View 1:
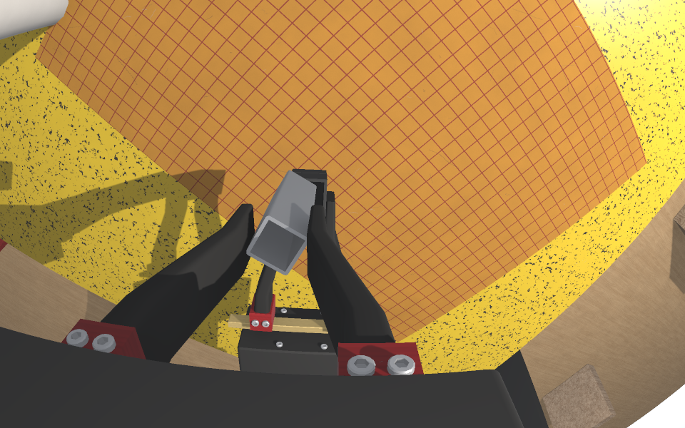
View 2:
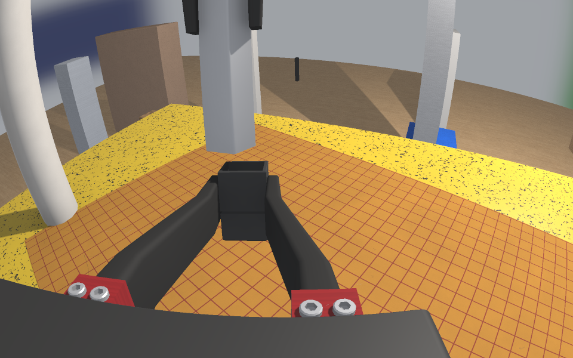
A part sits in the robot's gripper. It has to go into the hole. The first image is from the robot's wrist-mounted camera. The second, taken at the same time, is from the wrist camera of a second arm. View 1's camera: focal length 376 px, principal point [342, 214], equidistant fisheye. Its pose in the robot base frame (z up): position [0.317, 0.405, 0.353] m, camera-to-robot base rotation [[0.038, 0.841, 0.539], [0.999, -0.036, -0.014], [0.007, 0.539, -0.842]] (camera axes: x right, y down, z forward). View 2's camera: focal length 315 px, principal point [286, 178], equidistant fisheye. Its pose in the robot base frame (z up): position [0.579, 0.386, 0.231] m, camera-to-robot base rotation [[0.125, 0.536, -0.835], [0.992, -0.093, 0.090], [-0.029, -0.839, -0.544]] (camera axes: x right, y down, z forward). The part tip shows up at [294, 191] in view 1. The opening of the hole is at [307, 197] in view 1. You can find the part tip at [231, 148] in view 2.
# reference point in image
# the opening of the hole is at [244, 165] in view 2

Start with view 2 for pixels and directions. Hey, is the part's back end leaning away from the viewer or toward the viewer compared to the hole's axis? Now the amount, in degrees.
Toward, 4 deg
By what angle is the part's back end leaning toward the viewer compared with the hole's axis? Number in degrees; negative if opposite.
+4
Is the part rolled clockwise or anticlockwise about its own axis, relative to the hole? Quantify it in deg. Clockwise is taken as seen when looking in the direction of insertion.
Clockwise, 29 deg
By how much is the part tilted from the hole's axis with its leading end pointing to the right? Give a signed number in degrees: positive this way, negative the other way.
+2
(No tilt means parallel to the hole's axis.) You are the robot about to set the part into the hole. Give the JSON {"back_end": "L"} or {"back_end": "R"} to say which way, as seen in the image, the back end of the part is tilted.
{"back_end": "L"}
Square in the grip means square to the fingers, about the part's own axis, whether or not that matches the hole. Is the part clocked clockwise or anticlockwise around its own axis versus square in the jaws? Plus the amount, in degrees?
Clockwise, 31 deg
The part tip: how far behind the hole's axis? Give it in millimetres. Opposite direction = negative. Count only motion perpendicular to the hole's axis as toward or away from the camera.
+6.5
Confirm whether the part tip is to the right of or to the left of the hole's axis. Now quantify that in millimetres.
Left, 6.7 mm
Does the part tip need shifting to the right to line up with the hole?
Yes
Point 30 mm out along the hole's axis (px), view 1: [305, 209]
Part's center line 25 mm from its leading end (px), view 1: [290, 204]
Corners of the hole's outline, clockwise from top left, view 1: [291, 180], [324, 182], [322, 213], [290, 212]
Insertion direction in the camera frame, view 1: [-0.06, -0.27, 0.96]
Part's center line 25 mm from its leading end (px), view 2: [228, 101]
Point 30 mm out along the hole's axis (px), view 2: [242, 108]
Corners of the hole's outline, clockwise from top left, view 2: [228, 161], [264, 161], [262, 170], [221, 170]
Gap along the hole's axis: 8.7 mm
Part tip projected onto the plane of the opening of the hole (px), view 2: [231, 163]
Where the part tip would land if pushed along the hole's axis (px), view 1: [295, 188]
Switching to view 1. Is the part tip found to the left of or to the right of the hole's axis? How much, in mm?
Left, 7.2 mm
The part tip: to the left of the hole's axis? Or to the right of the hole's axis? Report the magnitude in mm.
Left, 7.2 mm
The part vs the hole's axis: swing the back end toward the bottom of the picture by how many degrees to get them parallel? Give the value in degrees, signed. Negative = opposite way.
-4
